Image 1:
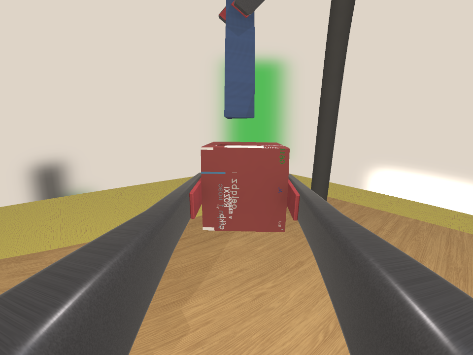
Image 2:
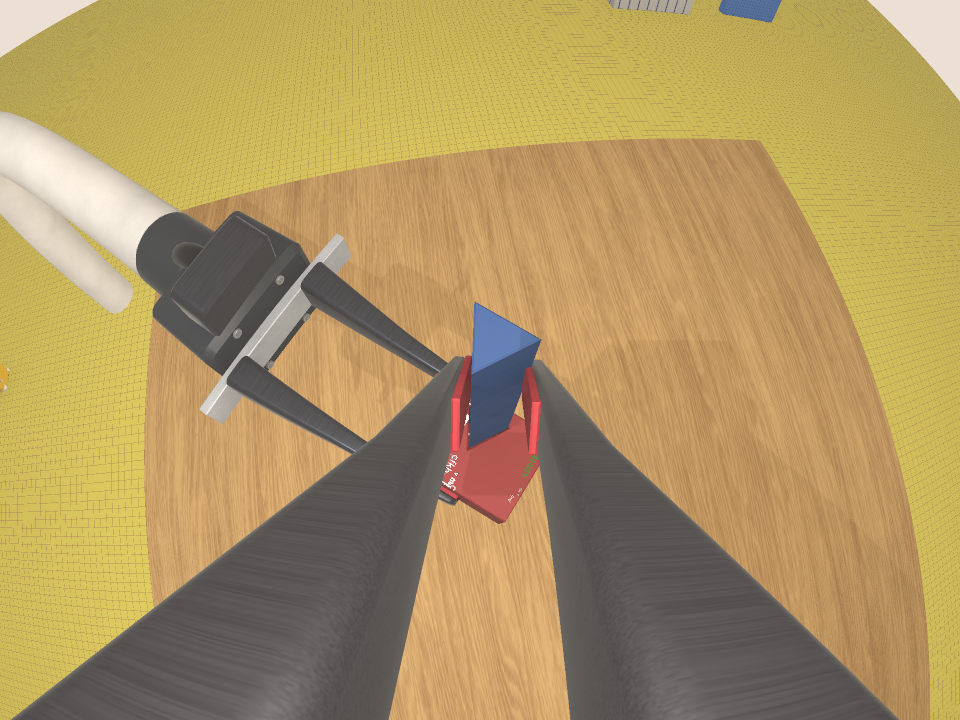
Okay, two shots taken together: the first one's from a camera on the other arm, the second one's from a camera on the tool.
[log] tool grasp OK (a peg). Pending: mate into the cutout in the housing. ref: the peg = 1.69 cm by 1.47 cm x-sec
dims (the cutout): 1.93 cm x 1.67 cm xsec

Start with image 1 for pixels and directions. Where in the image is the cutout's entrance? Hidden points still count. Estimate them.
(229, 144)
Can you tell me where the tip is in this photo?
(235, 118)
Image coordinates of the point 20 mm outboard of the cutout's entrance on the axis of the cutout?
(229, 105)
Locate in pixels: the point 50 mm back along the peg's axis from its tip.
(236, 27)
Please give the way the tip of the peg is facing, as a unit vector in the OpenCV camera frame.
[-0.01, 0.98, 0.20]
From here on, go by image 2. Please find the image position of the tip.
(482, 427)
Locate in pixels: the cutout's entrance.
(482, 427)
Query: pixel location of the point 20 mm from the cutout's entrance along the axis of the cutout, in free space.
(483, 415)
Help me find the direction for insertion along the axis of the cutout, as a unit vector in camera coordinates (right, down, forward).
[-0.03, 0.35, 0.94]
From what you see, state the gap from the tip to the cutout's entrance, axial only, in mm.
13.5 mm
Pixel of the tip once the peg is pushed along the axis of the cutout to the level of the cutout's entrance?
(481, 434)
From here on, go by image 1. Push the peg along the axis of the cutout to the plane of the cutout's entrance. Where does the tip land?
(235, 144)
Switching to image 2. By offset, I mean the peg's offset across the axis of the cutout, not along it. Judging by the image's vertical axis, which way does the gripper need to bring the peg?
Up
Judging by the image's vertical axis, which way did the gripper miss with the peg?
Down
